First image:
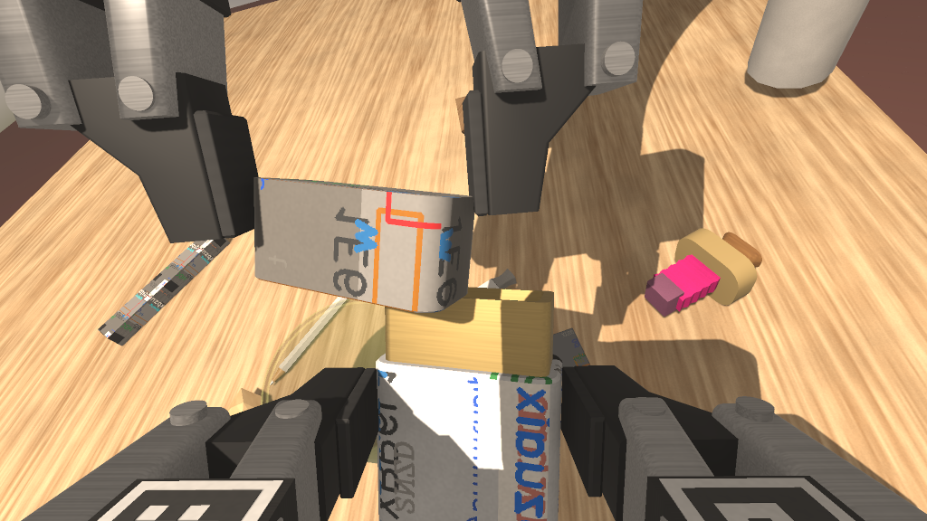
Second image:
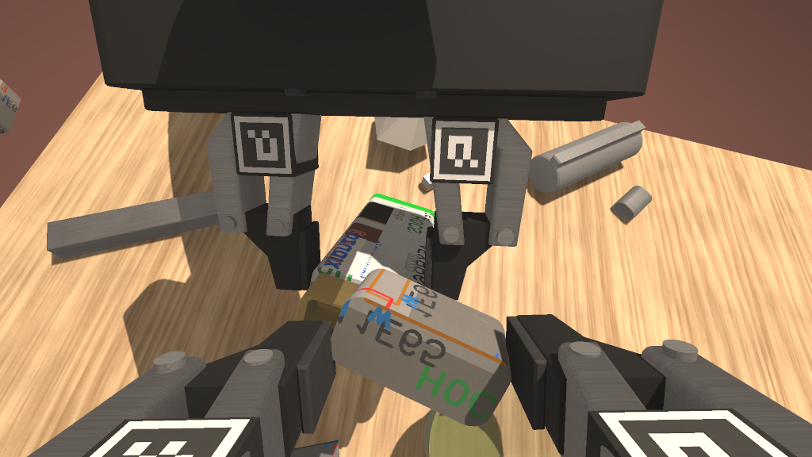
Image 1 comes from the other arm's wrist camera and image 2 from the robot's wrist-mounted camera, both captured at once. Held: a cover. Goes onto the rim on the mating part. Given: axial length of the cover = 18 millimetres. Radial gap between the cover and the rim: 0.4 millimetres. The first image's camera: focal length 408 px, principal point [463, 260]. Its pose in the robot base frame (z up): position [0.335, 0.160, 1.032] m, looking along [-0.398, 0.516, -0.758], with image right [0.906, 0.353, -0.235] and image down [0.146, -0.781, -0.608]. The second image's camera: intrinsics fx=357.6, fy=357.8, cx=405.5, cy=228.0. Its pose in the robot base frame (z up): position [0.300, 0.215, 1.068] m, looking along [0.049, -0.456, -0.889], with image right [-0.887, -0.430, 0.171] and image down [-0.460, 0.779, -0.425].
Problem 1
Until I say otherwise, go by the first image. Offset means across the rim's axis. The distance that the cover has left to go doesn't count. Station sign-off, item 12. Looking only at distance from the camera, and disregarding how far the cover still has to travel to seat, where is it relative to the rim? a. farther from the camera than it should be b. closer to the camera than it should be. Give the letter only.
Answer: b
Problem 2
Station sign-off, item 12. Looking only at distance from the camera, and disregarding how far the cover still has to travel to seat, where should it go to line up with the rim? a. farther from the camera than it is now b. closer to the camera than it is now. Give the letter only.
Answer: a
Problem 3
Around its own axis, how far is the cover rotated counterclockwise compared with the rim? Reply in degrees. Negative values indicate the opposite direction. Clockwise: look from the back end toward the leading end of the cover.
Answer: -4.5
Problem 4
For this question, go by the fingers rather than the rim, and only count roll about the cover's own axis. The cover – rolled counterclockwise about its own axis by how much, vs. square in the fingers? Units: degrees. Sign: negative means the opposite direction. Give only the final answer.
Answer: -23.9
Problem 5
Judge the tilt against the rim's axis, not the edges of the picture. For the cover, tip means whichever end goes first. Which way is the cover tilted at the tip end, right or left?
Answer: Left
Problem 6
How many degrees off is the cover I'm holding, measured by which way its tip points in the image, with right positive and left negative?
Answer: -4.2°
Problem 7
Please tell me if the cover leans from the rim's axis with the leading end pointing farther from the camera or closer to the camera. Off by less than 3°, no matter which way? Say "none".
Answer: Farther
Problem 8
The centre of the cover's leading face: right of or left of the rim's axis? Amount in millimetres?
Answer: Left, 20.7 mm
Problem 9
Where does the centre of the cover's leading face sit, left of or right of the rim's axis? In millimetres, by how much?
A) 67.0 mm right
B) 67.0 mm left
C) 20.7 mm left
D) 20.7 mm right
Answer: C
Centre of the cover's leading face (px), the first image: [361, 284]
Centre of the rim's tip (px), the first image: [469, 292]
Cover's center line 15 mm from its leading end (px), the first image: [364, 203]
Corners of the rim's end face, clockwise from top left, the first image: [381, 293], [407, 283], [554, 291], [550, 303]
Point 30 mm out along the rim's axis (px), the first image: [470, 139]
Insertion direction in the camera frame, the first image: [0.00, 1.00, 0.10]
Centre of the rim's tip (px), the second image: [354, 330]
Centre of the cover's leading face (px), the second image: [426, 322]
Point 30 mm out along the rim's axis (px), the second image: [317, 419]
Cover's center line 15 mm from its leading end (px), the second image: [418, 354]
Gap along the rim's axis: 2.5 mm
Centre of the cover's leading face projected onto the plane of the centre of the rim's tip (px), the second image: [427, 316]
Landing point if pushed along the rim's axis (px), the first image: [361, 297]
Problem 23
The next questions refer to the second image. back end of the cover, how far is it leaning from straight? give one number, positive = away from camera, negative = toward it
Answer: -4.2°
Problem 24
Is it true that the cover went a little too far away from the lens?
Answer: No
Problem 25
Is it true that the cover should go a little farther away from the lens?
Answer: Yes
